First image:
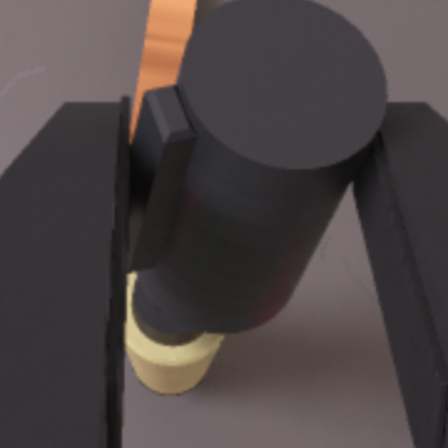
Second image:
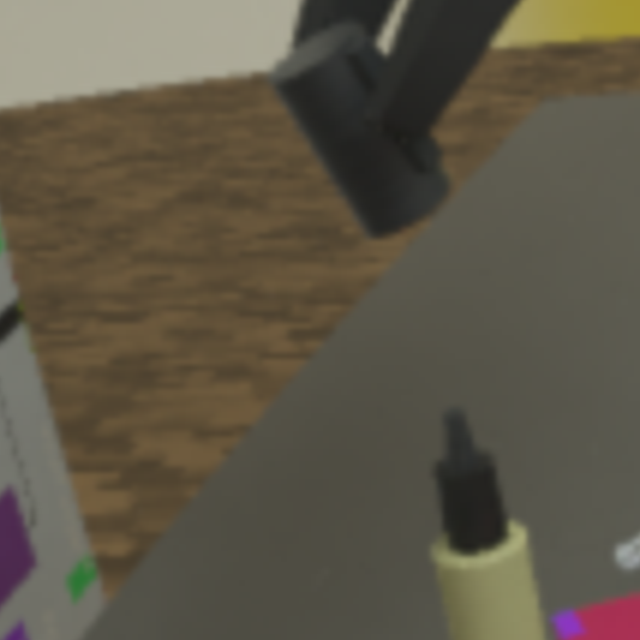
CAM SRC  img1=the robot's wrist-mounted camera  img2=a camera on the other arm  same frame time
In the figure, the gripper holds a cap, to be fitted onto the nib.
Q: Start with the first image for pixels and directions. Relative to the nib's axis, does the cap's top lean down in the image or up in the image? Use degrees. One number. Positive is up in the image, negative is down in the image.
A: +19
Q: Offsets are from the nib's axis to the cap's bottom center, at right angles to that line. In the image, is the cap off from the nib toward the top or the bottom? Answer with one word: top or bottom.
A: bottom
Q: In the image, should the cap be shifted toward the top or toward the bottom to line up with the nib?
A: Toward the top
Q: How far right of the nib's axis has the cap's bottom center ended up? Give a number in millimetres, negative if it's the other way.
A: +4
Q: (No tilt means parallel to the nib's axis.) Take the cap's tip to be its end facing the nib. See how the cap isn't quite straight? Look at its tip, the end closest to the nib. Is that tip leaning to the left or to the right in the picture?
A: Left
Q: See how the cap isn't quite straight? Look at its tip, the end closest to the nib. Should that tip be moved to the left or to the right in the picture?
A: Right
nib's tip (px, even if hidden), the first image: (173, 284)
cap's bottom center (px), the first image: (215, 256)
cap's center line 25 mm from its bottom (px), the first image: (274, 105)
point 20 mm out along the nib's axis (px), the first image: (174, 261)
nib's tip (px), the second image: (453, 411)
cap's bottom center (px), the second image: (409, 208)
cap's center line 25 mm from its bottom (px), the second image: (325, 71)
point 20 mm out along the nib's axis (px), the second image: (430, 290)
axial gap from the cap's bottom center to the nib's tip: 32 mm
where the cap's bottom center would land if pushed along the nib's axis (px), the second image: (445, 403)
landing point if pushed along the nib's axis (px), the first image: (205, 294)
